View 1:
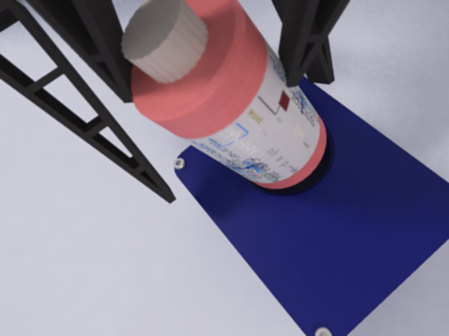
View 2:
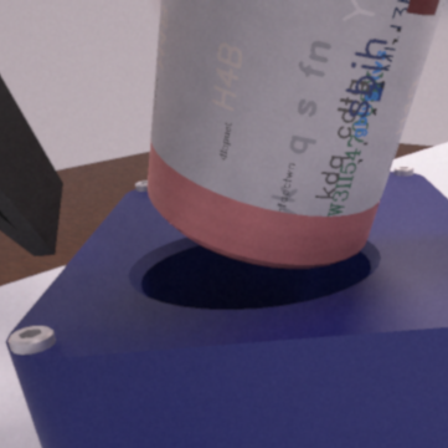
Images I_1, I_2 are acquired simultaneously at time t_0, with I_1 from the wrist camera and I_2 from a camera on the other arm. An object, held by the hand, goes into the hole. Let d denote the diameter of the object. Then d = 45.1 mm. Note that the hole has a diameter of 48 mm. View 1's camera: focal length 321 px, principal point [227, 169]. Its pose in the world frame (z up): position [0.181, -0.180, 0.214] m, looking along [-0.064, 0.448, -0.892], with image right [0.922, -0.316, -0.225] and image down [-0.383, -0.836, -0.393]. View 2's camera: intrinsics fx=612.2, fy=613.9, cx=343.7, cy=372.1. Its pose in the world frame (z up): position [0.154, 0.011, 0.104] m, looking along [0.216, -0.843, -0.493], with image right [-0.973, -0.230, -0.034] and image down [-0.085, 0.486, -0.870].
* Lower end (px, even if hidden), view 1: [281, 146]
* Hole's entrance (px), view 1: [282, 149]
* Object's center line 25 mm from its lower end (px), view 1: [258, 124]
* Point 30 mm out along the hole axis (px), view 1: [278, 119]
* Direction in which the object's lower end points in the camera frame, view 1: [0.54, 0.31, 0.78]
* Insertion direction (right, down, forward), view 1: [0.23, 0.39, 0.89]
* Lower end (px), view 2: [260, 213]
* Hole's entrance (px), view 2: [257, 259]
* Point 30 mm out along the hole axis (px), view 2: [240, 104]
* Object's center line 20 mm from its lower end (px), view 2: [280, 116]
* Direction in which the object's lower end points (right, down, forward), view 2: [-0.27, 0.75, 0.60]
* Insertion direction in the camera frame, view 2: [0.03, 0.87, 0.49]
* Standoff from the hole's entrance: 9.0 mm
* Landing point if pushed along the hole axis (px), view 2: [265, 256]
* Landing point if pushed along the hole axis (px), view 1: [283, 154]
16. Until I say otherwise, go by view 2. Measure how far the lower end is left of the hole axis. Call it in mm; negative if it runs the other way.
-1.8
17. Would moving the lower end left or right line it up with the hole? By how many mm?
Left, 1.8 mm
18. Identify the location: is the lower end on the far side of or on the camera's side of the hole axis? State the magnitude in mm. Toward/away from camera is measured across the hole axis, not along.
Far side, 2.0 mm
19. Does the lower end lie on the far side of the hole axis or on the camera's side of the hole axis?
Far side
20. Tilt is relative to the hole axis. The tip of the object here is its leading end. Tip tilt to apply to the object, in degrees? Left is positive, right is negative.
-16°
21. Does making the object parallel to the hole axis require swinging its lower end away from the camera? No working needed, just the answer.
No
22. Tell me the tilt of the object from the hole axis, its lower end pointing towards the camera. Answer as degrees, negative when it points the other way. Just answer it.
-12
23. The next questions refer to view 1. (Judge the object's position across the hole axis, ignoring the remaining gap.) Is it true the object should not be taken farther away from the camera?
No
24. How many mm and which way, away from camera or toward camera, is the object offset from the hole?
2.6 mm toward the camera.
